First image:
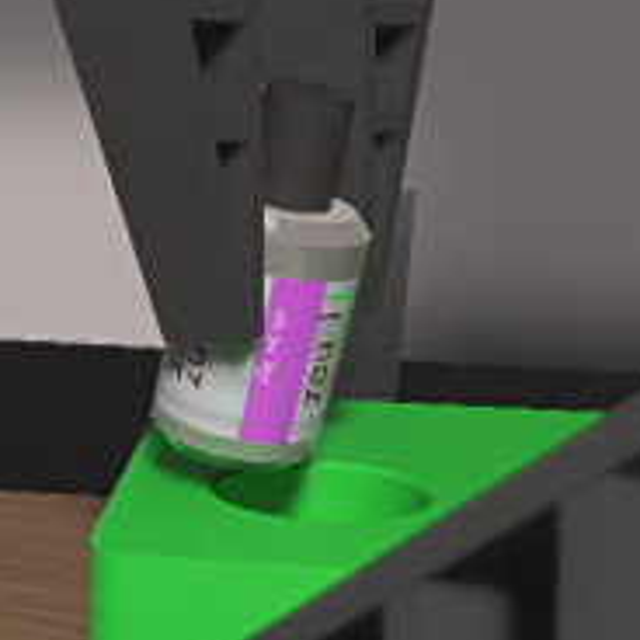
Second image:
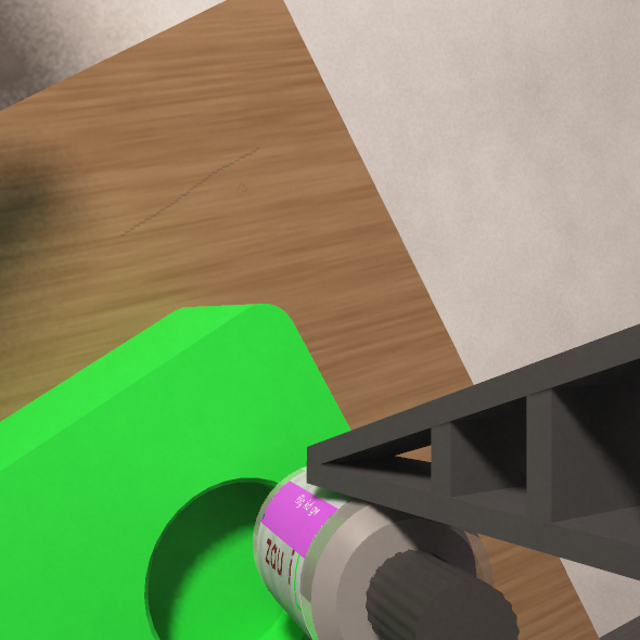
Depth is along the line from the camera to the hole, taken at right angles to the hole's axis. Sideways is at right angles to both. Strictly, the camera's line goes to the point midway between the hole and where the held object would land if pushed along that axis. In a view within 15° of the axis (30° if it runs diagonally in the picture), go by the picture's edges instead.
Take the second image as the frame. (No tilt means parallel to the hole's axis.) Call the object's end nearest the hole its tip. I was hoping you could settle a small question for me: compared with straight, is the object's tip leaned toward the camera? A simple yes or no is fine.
No
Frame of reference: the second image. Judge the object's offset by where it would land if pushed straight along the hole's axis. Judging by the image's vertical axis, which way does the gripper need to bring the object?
Down
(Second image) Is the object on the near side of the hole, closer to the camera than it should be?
No
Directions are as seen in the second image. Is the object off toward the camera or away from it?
away
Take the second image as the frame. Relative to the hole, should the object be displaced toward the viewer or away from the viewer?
Toward the viewer
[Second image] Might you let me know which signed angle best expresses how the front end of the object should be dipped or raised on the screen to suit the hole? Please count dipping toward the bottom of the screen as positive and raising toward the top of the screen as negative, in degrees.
+5°
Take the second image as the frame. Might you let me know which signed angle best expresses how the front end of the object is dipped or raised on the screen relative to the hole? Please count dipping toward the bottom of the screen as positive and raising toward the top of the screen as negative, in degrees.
-5°
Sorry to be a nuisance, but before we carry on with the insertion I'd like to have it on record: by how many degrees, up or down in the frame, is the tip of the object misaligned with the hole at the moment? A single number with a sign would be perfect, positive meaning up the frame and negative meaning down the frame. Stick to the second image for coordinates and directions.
+5°
